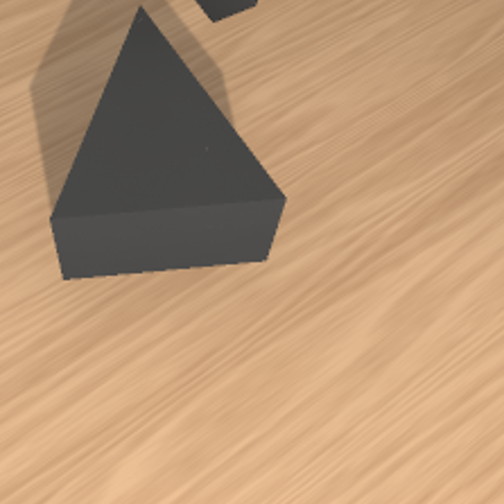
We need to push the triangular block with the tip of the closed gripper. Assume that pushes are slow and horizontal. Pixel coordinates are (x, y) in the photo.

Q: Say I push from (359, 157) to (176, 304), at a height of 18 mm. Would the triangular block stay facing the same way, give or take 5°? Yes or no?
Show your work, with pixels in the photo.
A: In the photo, it goes mostly left.
The center of mass is at (157, 168).
The push's line passes below the center of mass.
Pushing left, below the center of mass, turns it clockwise.
Answer: No
